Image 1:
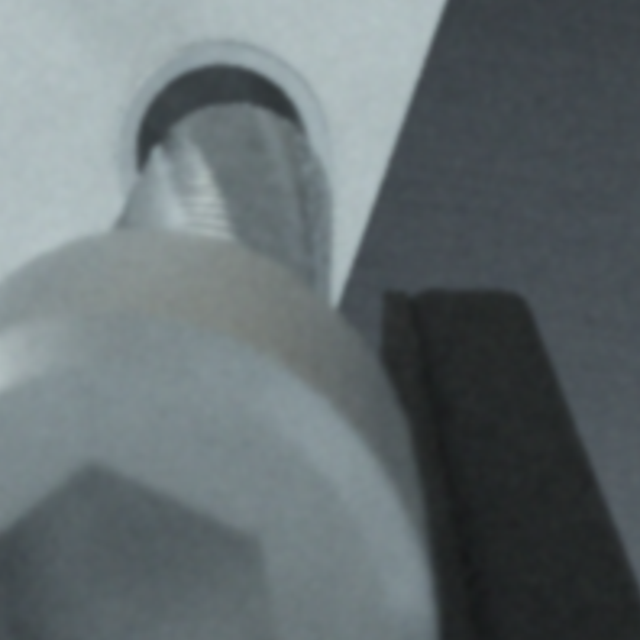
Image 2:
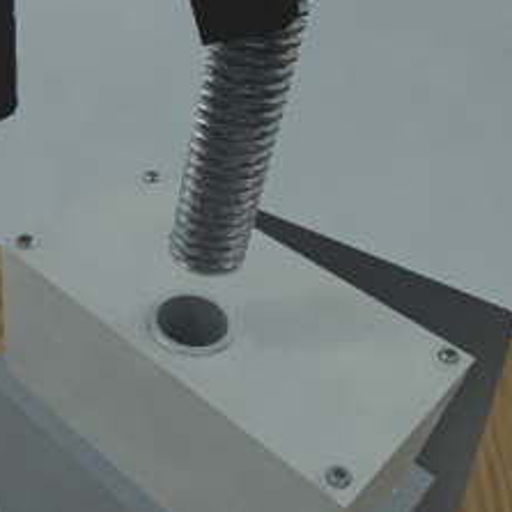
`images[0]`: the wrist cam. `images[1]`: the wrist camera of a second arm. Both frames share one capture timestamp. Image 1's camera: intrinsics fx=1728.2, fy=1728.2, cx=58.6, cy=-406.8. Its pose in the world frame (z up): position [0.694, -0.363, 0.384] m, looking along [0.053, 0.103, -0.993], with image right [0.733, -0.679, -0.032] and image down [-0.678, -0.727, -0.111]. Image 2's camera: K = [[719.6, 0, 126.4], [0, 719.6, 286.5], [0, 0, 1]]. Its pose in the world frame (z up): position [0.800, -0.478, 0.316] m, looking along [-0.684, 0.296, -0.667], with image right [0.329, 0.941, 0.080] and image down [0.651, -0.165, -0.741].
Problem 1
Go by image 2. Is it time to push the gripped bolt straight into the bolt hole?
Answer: No. Tilt the gripped bolt's back end 7° nearer to the camera, pivoting on its leading end. Then slide it straight in.
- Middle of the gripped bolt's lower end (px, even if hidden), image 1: (236, 198)
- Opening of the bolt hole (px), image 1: (222, 153)
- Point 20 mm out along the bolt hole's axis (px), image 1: (234, 193)
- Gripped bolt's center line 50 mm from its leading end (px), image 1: (196, 355)
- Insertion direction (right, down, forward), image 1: [0.03, 0.11, 0.99]
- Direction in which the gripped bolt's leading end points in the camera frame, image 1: [0.16, 0.11, 0.98]
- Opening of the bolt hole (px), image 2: (192, 320)
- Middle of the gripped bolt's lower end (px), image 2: (205, 256)
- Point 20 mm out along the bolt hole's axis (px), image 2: (202, 265)
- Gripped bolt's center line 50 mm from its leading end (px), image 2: (249, 64)
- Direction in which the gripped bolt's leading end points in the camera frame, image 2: [-0.13, 0.81, 0.57]
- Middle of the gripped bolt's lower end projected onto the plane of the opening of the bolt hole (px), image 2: (192, 320)
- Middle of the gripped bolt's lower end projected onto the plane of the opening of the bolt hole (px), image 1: (222, 151)
